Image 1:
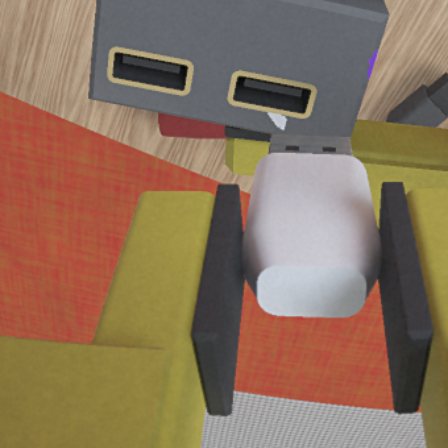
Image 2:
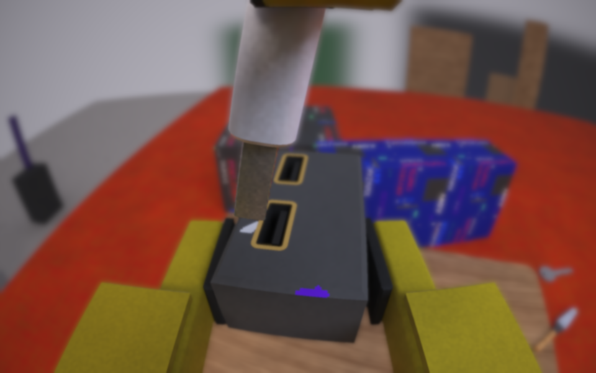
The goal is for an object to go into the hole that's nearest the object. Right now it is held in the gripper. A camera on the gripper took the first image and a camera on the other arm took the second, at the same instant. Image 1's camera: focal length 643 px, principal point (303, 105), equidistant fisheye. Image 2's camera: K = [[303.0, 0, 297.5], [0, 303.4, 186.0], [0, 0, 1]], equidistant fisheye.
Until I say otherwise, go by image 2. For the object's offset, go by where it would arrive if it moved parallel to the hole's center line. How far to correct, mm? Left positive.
-4 mm
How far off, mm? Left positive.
4 mm
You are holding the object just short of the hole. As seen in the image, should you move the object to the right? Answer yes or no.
Yes
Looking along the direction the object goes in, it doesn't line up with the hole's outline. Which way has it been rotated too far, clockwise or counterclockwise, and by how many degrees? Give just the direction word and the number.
counterclockwise 10.9
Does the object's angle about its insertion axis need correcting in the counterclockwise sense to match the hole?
No.
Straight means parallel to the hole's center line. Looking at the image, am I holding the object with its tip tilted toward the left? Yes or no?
Yes
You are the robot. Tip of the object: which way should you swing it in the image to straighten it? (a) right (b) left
a
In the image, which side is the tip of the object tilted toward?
Left
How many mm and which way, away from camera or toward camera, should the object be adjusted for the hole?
6 mm away from the camera.
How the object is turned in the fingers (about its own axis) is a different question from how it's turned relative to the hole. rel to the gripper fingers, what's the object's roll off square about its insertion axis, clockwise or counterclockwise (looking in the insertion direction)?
clockwise
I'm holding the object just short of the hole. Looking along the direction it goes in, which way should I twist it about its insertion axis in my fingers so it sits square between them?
Counterclockwise
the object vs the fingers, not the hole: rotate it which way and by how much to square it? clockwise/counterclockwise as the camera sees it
counterclockwise, 3.1°
